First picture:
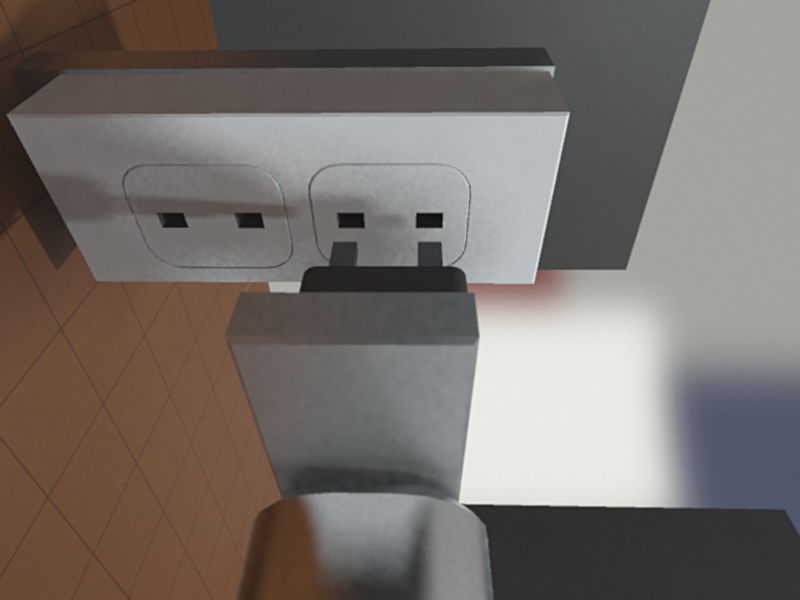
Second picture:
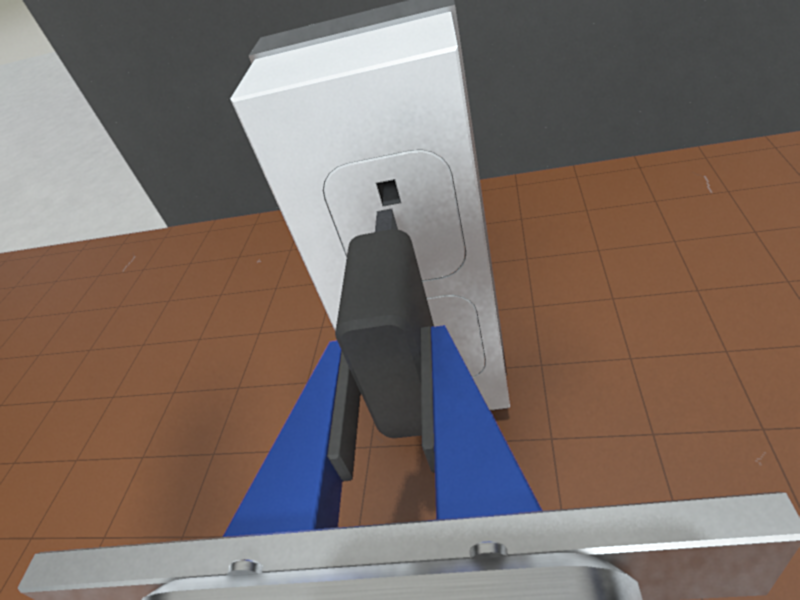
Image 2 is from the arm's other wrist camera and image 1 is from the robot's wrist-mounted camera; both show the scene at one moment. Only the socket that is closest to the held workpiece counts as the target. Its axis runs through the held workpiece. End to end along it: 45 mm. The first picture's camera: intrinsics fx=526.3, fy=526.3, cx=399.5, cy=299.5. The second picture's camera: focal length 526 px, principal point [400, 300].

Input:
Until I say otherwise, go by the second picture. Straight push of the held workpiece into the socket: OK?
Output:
Yes. It's lined up and straight, so slide it straight in.
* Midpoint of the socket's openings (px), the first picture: [390, 220]
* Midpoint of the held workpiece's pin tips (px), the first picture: [387, 246]
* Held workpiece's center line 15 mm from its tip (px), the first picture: [385, 283]
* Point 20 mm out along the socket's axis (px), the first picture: [387, 265]
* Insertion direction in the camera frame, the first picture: [0.03, -0.68, 0.73]
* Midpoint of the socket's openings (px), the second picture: [398, 226]
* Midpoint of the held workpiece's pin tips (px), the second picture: [397, 252]
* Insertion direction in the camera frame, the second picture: [0.02, -0.68, 0.73]
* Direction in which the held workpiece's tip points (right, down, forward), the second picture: [0.02, -0.68, 0.73]
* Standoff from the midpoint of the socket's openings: 11.9 mm
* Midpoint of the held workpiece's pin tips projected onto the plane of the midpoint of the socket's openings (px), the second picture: [398, 226]
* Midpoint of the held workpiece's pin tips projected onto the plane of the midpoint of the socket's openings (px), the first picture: [389, 220]
